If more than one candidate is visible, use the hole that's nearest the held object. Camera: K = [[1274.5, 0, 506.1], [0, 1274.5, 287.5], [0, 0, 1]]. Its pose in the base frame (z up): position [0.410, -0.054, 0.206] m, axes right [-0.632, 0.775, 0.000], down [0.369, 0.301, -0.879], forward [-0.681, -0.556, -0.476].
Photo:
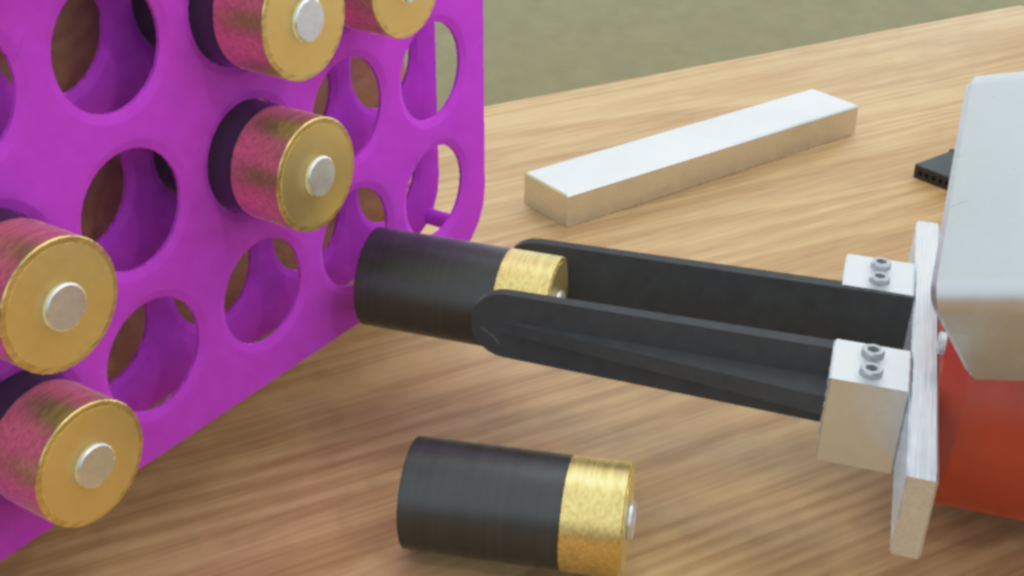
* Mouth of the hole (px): (358,238)

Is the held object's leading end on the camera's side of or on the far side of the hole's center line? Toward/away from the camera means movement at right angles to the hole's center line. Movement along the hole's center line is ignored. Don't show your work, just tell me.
Far side

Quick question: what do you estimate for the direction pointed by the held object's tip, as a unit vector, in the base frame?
[0.38, -0.92, 0.03]
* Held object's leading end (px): (371,275)
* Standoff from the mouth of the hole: 5.2 mm

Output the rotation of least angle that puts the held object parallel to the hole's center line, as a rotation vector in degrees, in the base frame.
[2, 0, -16]

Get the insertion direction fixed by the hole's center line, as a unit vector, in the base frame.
[0.11, -0.99, 0.00]
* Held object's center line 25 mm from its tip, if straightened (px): (449,300)
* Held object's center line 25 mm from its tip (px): (462,291)

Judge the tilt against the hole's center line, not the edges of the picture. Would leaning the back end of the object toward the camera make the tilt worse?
No

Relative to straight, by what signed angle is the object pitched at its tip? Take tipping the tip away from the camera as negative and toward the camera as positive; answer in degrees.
+14.8°

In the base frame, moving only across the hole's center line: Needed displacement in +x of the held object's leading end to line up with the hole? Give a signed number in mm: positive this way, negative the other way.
-1.7
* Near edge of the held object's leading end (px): (355,269)
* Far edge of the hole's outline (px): (385,247)
